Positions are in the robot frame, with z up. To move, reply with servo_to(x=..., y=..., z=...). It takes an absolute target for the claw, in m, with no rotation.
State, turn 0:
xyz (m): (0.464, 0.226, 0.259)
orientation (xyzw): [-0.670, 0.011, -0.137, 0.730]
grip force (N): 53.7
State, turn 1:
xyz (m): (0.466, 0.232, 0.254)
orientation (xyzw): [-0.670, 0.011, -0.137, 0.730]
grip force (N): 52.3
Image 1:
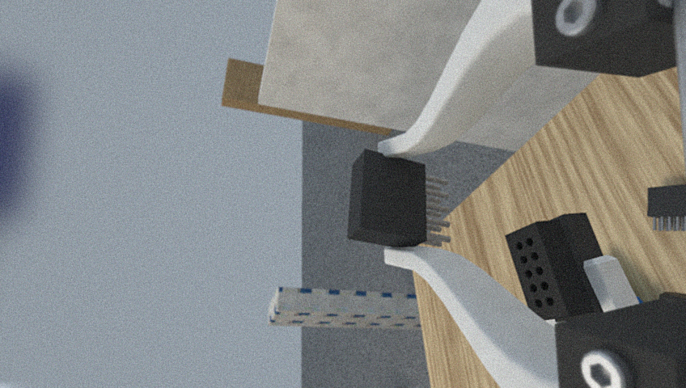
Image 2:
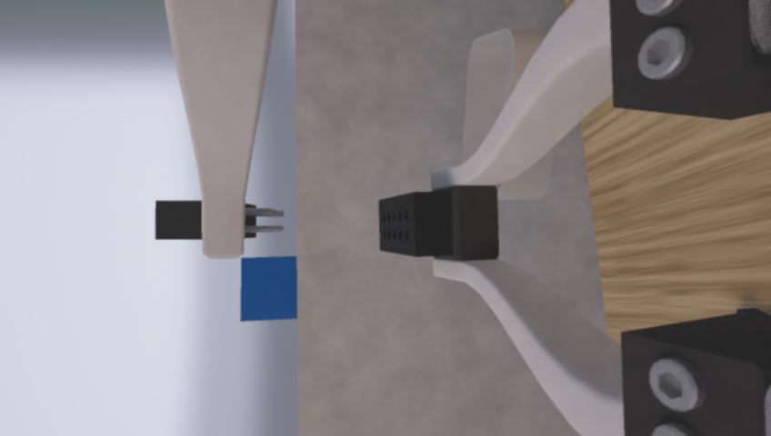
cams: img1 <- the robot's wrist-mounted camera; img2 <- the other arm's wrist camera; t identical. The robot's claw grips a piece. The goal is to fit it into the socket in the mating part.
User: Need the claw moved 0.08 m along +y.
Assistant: servo_to(x=0.466, y=0.312, z=0.254)
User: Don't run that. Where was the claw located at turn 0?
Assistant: (0.464, 0.226, 0.259)
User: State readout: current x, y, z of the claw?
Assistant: (0.466, 0.232, 0.254)
